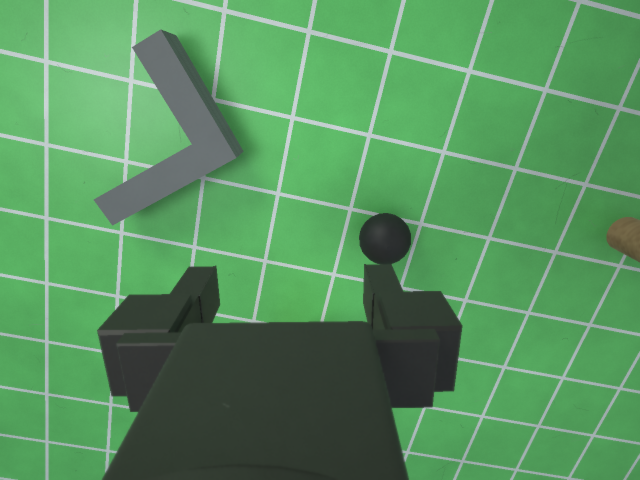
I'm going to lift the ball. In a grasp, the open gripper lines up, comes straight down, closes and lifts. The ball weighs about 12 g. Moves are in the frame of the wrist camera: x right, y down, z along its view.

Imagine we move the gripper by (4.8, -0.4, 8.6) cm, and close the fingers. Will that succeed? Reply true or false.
false

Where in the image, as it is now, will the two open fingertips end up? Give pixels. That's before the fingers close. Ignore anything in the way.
(332, 263) and (427, 262)

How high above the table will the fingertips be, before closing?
4.0 cm
